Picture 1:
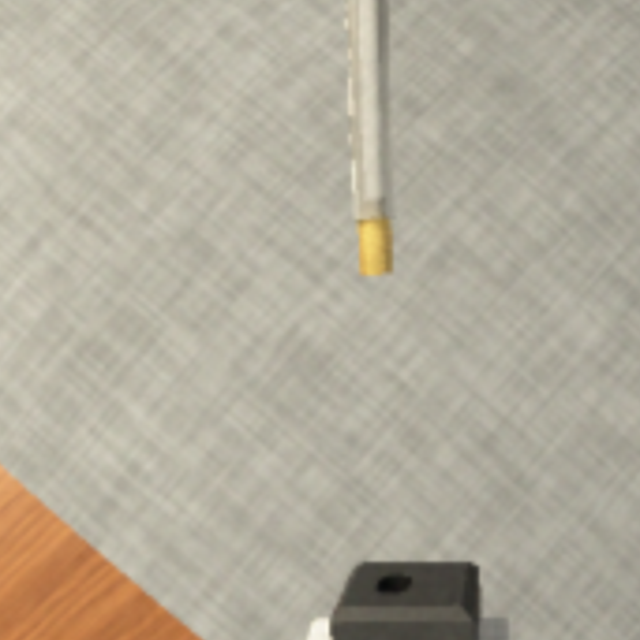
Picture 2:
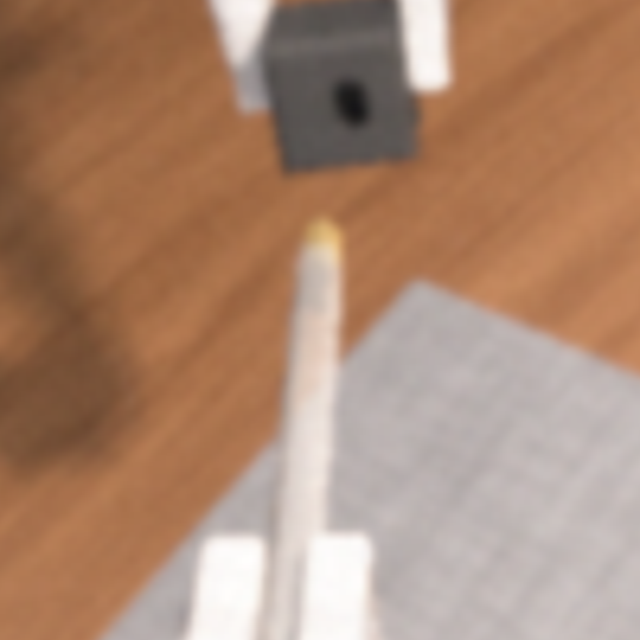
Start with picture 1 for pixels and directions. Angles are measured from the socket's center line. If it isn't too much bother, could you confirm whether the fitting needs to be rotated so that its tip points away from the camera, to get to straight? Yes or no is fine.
Yes
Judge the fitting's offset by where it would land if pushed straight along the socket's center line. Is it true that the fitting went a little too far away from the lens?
No
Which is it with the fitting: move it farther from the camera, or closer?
Move it farther from the camera, 2 mm.
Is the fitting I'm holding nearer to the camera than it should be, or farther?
It's nearer than it should be.
